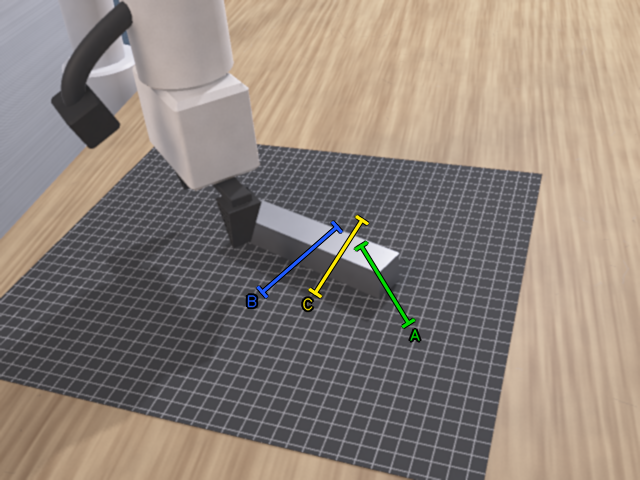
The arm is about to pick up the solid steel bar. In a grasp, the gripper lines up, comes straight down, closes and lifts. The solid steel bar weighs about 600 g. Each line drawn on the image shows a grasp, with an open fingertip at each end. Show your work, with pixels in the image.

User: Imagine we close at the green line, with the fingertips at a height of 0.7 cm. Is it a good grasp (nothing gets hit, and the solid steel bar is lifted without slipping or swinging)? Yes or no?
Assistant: Open fingertips: (361, 246) and (408, 323)
Way in: clear.
The fingers overlap it by 1.6 cm from their tips.
They meet a corner or a slope.
That's too steep for friction to hold.
Answer: No
